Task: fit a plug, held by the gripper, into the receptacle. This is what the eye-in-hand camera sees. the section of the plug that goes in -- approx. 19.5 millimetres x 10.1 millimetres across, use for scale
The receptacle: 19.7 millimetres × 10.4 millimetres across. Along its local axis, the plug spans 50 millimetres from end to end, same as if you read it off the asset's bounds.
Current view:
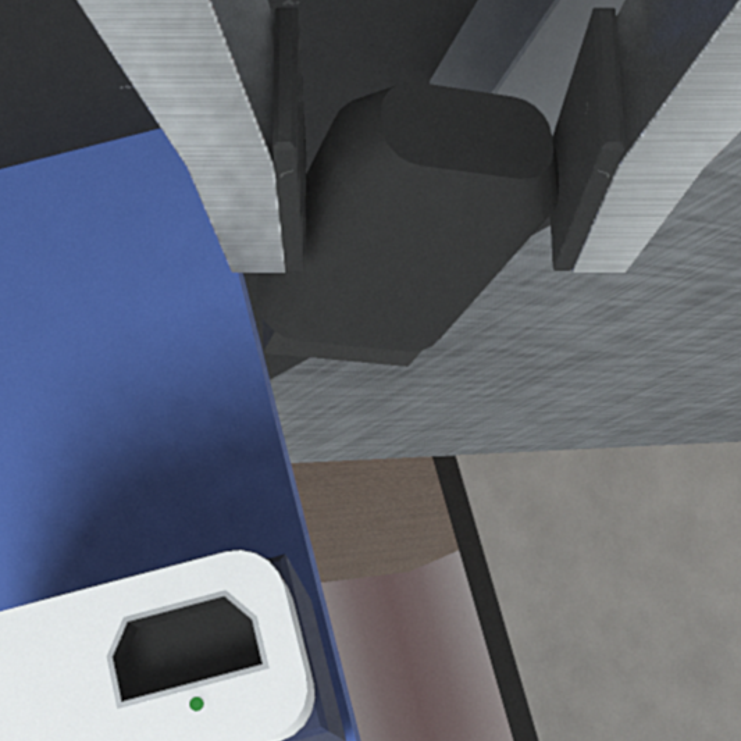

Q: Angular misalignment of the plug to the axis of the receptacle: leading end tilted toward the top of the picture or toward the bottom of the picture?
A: Down

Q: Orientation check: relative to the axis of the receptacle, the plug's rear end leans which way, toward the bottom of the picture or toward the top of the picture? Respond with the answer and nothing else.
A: Up

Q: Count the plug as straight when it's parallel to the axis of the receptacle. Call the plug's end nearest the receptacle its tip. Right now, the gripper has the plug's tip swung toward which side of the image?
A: Left

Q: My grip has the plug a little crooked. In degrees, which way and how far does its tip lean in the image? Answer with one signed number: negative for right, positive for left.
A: 18.2°

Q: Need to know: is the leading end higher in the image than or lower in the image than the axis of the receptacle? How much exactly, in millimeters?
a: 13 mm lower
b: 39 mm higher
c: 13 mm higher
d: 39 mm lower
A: b

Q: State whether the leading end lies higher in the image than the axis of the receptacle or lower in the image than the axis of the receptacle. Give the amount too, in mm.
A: 39 mm higher

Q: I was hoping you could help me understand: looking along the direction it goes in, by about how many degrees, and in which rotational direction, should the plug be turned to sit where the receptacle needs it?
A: 14.5° counterclockwise

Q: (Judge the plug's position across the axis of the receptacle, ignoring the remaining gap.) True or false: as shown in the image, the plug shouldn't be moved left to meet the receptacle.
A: False

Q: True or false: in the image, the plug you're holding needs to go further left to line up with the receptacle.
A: True

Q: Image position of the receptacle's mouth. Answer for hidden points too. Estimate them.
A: [183, 645]

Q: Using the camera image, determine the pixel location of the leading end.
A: [335, 324]

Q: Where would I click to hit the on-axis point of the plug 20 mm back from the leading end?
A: [380, 259]

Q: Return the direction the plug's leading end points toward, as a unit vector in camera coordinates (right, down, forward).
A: [-0.27, 0.35, 0.90]

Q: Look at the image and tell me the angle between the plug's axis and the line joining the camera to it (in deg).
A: 27.7

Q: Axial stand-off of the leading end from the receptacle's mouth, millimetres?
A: Unclear from nearly end-on: about 6 to 26 mm. A look from the side would settle it.

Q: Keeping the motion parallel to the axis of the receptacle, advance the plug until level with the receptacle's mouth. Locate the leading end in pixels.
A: [342, 366]

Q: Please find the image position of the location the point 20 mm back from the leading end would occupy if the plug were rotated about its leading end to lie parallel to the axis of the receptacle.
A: [326, 269]
